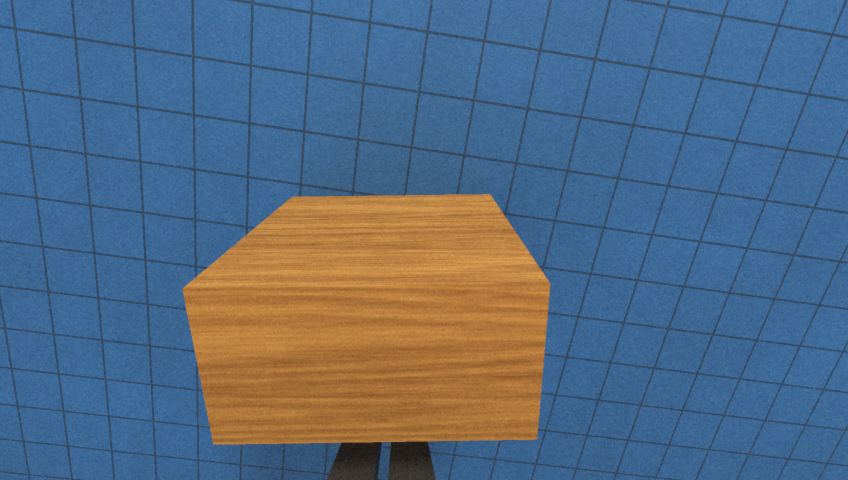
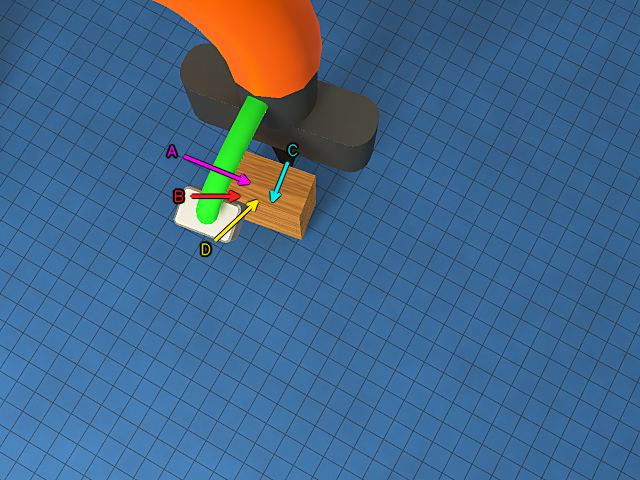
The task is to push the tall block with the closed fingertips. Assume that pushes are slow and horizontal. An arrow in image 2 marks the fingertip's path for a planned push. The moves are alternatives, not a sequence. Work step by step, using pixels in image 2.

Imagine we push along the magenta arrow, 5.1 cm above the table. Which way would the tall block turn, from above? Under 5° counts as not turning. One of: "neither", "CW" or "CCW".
Center of mass: [269, 195]
Path: [185, 156] to [248, 182]
The line of the push goes through the center of mass.
That leaves almost no lever to turn it.
Answer: neither

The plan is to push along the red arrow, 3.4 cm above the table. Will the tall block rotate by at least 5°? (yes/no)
Center of mass: [269, 195]
Path: [192, 196] to [238, 196]
The line of the push goes through the center of mass.
That leaves almost no lever to turn it.
Answer: no
